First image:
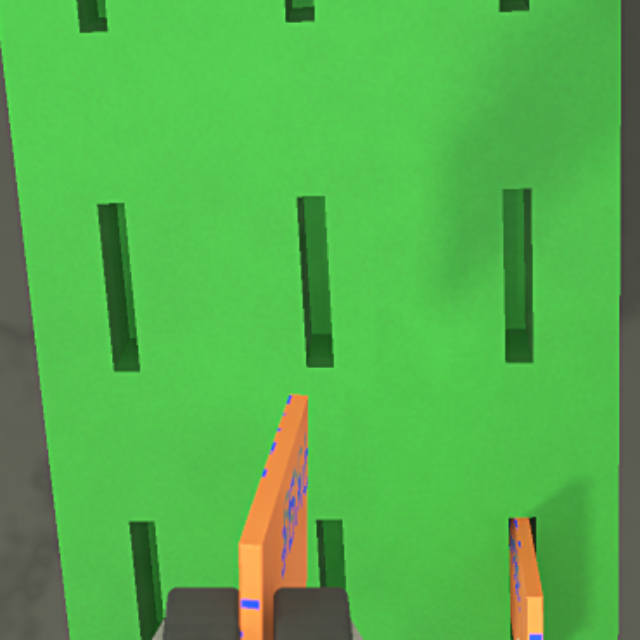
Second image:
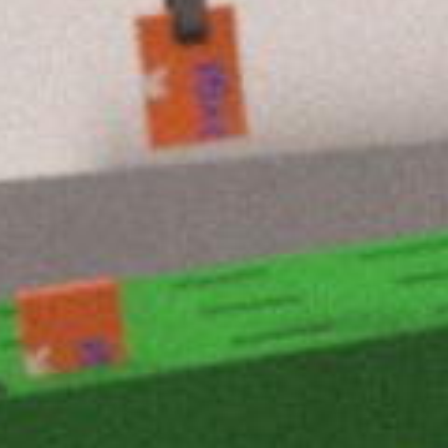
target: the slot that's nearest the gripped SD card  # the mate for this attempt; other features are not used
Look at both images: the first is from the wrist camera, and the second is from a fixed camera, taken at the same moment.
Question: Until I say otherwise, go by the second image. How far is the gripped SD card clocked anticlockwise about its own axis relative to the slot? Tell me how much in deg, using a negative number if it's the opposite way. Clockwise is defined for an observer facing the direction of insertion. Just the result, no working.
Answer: -4
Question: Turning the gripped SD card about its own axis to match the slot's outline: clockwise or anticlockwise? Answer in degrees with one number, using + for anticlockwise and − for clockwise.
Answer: 4
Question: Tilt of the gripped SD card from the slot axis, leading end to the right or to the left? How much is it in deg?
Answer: right, 1°
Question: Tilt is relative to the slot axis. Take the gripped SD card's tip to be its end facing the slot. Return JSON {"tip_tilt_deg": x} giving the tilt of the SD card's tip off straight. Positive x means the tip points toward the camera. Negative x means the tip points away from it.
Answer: {"tip_tilt_deg": 4}
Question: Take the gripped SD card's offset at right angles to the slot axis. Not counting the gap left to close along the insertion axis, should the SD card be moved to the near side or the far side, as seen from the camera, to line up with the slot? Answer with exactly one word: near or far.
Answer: far
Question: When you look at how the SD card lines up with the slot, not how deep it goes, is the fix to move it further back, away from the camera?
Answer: Yes
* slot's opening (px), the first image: (315, 283)
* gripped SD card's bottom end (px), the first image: (298, 490)
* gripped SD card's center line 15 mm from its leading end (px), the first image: (278, 561)
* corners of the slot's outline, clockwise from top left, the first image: (296, 196), (324, 195), (334, 367), (306, 368)
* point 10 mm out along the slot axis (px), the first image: (311, 309)
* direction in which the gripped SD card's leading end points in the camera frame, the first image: [0.17, -0.27, 0.95]
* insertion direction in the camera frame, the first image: [0.09, -0.27, 0.96]
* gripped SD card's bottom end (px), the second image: (198, 143)
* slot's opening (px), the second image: (250, 305)
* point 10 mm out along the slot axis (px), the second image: (247, 266)
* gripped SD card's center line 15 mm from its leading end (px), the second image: (191, 81)
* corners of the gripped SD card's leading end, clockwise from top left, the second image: (148, 149), (246, 136), (248, 137), (150, 150)
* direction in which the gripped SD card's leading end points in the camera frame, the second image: [0.12, 0.96, 0.26]
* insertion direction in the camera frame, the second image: [0.11, 0.94, 0.33]
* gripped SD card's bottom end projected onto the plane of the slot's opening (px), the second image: (213, 311)
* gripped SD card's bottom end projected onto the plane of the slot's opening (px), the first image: (317, 346)
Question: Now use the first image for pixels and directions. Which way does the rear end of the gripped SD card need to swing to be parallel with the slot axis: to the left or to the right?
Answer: right
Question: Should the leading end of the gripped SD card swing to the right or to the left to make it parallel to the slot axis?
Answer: left
